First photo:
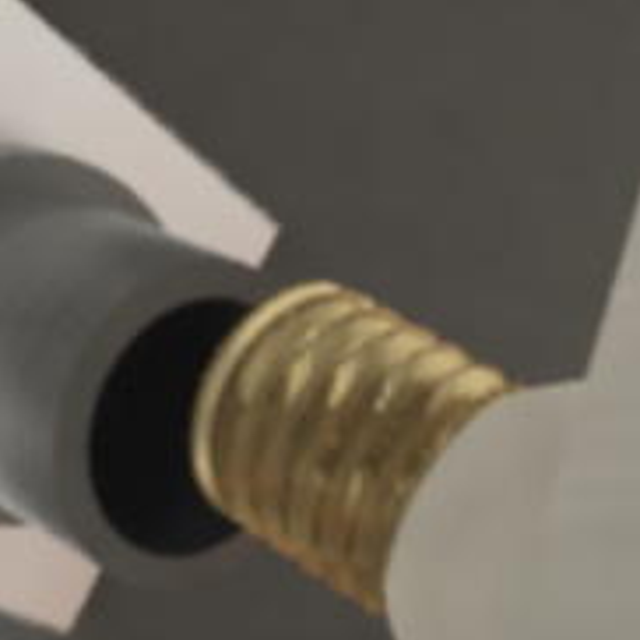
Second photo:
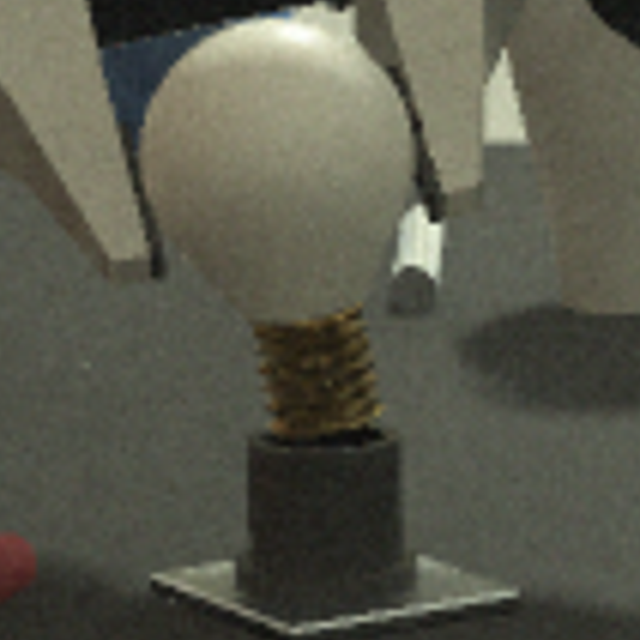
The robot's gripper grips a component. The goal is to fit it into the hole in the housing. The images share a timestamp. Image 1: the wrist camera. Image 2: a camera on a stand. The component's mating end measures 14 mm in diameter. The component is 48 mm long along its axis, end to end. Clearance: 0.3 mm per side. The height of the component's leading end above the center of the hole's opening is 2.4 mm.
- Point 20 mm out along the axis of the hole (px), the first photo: (479, 572)
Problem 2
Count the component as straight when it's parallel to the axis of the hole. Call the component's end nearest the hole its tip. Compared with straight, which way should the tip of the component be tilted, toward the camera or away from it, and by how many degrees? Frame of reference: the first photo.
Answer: Away from the camera, 8°
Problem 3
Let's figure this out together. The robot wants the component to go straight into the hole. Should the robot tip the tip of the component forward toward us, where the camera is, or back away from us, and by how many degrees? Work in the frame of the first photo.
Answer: Back away from us, 8 degrees.
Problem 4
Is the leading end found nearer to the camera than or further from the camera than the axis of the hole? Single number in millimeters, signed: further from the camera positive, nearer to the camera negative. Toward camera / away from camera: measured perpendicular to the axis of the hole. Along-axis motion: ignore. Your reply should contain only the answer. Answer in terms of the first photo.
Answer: 1.9
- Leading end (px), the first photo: (281, 399)
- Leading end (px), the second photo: (327, 423)
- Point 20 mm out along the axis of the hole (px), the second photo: (319, 270)
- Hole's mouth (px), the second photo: (323, 436)
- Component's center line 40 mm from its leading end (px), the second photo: (264, 92)
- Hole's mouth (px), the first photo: (202, 432)
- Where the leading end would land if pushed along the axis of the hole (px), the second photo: (327, 443)
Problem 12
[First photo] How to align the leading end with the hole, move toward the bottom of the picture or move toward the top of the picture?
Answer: Down
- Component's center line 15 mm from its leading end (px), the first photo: (494, 530)
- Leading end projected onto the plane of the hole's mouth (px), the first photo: (251, 386)
